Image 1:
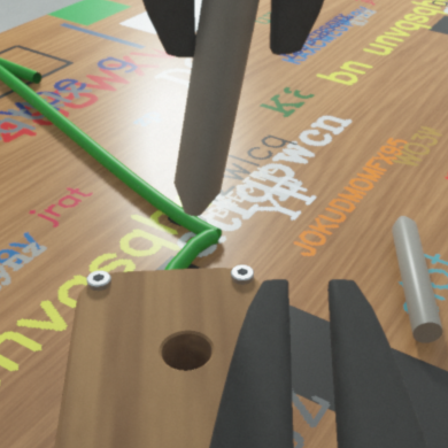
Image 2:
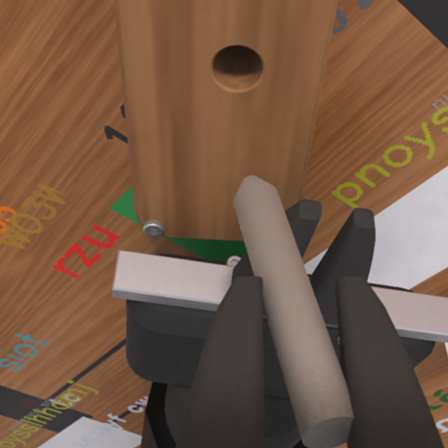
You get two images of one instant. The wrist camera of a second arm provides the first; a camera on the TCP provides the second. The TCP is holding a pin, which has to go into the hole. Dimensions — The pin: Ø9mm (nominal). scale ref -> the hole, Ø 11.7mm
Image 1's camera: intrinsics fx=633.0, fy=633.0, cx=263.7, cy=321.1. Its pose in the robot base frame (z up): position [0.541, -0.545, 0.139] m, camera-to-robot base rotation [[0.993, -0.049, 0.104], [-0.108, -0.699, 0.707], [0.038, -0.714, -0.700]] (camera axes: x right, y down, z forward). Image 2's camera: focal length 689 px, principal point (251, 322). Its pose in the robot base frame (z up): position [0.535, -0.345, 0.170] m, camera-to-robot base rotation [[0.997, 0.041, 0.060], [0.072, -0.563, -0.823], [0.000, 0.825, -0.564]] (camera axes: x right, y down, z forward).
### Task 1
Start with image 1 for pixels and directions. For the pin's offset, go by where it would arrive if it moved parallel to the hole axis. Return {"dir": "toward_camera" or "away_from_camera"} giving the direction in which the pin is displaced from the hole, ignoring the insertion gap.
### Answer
{"dir": "away_from_camera"}
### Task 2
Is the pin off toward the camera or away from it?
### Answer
away
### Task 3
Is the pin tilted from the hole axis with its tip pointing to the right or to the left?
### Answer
Left
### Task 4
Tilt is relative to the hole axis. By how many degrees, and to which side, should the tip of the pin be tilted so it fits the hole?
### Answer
11° to the right
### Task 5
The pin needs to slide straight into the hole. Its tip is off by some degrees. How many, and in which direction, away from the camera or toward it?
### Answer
6 degrees, toward the camera.
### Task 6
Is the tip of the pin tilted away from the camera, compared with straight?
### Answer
No
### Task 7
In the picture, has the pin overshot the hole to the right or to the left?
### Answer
It has overshot to the right.
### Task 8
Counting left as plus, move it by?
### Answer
3.0 mm
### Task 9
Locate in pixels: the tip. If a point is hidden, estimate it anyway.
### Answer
(192, 211)
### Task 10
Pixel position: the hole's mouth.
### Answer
(186, 350)
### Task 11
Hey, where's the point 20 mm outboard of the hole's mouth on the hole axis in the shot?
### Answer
(182, 285)
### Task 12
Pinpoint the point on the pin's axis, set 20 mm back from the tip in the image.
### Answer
(211, 110)
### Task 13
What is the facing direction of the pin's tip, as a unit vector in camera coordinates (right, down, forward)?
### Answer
[-0.22, 0.78, 0.59]
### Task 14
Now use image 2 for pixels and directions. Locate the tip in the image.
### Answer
(250, 182)
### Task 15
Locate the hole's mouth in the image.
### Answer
(237, 69)
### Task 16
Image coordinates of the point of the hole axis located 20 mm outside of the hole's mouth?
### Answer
(236, 126)
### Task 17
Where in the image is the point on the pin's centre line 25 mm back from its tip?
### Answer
(279, 271)
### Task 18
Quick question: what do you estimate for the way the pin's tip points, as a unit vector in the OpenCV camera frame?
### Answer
[-0.20, -0.76, 0.62]
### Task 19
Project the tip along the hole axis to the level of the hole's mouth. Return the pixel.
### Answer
(250, 66)
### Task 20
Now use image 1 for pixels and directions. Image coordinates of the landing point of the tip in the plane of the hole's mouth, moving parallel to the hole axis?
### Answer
(199, 346)
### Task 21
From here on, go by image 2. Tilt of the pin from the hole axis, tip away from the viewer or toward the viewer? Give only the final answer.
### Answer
Away
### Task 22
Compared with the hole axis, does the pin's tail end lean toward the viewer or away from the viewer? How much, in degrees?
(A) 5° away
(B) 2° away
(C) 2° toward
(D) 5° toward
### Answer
D
